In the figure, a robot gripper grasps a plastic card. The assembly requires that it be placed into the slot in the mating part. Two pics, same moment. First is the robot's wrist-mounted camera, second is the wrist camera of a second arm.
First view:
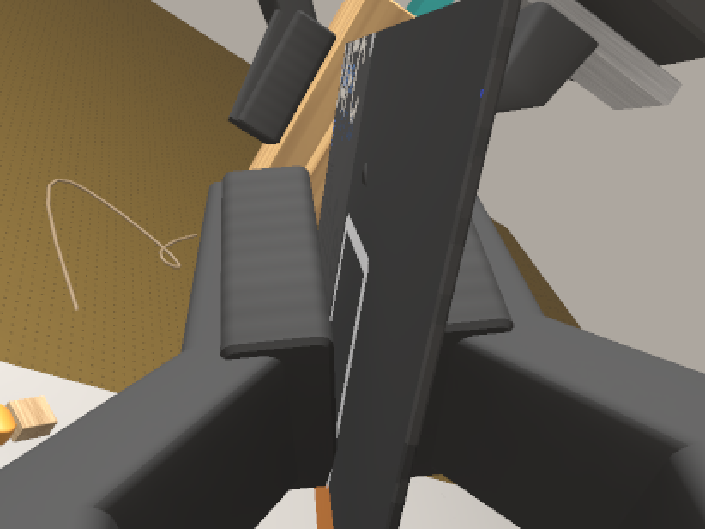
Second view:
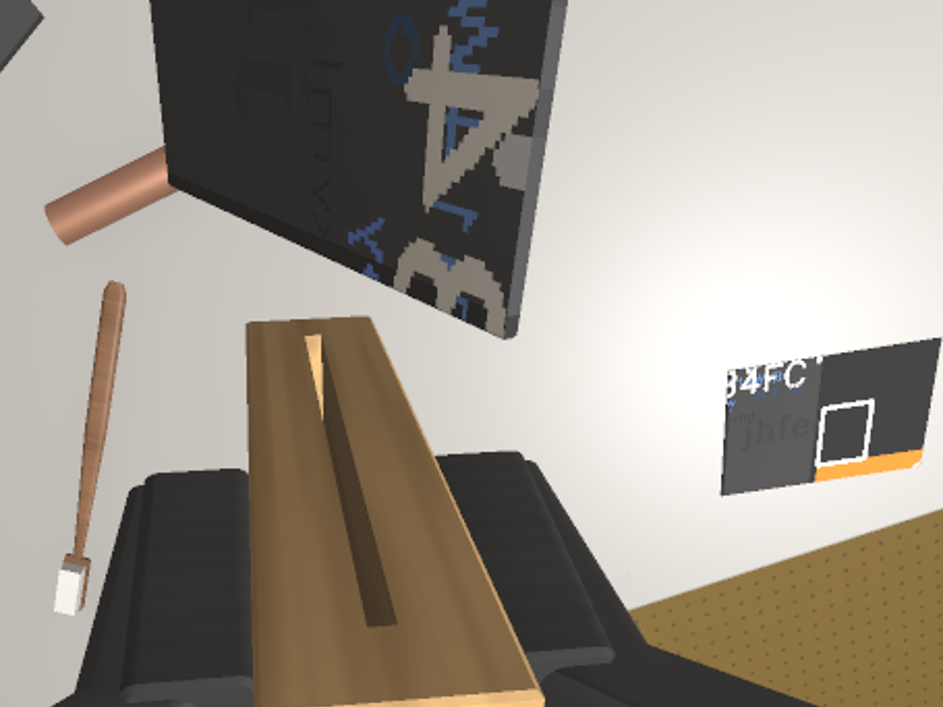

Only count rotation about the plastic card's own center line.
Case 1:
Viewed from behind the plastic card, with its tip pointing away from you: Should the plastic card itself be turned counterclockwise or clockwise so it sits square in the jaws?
counterclockwise
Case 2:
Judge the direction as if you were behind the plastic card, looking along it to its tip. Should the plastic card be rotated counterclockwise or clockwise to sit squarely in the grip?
counterclockwise
